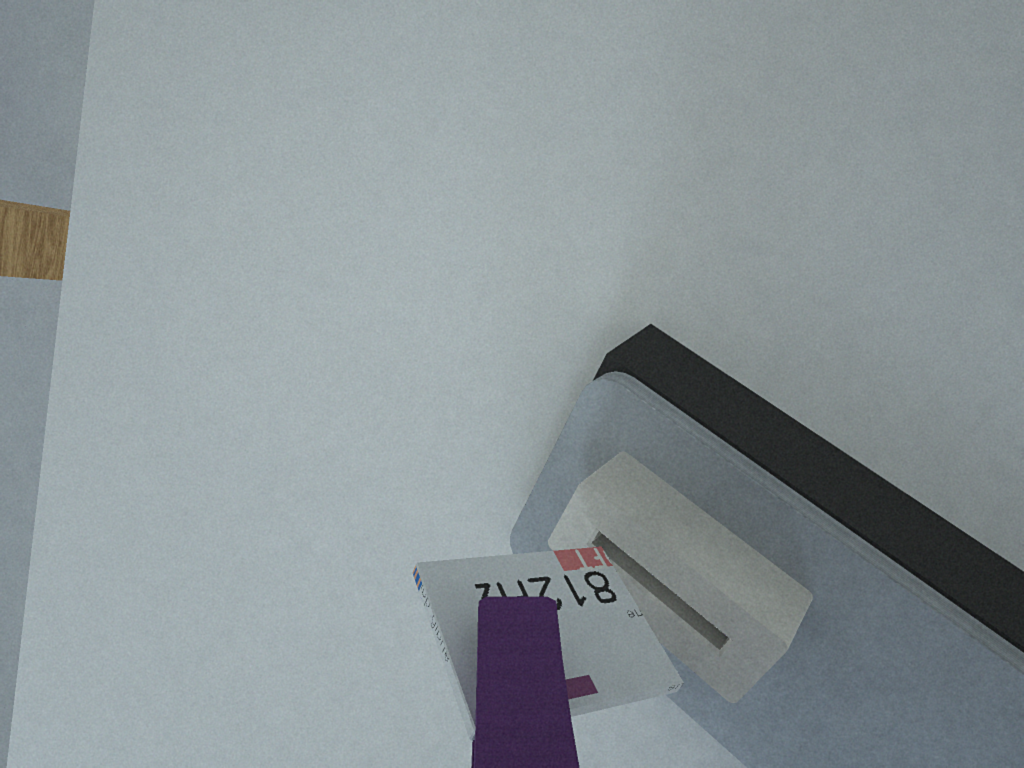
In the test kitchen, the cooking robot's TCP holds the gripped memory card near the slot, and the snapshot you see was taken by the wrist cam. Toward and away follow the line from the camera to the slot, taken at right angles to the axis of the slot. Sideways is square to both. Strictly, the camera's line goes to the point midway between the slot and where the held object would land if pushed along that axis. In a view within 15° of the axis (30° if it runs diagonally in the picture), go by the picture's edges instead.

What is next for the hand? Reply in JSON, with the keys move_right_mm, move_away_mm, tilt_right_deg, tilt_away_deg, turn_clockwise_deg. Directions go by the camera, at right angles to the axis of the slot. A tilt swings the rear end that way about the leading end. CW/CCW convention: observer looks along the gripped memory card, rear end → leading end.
{"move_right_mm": -0.1, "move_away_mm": 0.5, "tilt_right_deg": 29, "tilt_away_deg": 0, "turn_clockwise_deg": 2}
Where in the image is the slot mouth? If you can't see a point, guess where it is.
(655, 590)
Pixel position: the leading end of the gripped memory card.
(637, 613)
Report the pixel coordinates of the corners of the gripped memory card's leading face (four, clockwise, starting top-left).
(602, 546), (685, 682), (678, 691), (597, 555)
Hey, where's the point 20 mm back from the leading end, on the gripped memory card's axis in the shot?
(522, 631)
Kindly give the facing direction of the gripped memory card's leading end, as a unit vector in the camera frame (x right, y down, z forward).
[0.86, 0.05, 0.51]
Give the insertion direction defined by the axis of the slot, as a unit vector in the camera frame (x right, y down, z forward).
[0.59, -0.29, 0.76]
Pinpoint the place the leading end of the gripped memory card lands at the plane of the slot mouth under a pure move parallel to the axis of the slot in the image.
(657, 589)
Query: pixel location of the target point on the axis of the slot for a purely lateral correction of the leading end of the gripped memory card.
(635, 614)
